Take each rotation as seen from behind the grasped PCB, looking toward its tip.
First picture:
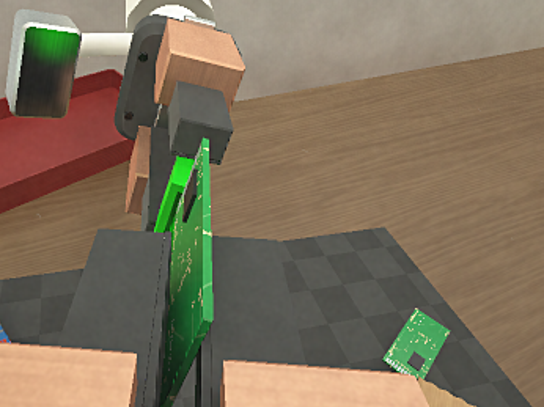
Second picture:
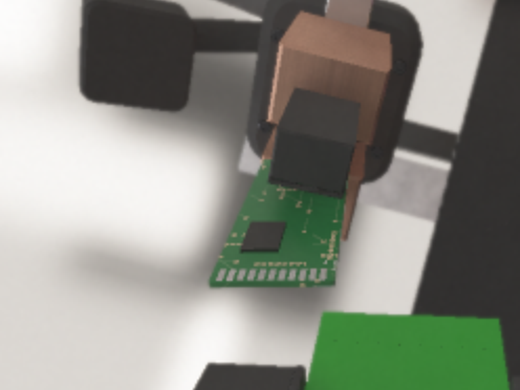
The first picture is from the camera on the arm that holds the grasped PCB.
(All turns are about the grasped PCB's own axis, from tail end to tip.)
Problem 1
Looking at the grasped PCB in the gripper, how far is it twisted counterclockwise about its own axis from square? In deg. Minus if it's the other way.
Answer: -15
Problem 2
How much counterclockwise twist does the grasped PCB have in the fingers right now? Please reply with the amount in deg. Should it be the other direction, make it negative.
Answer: -15
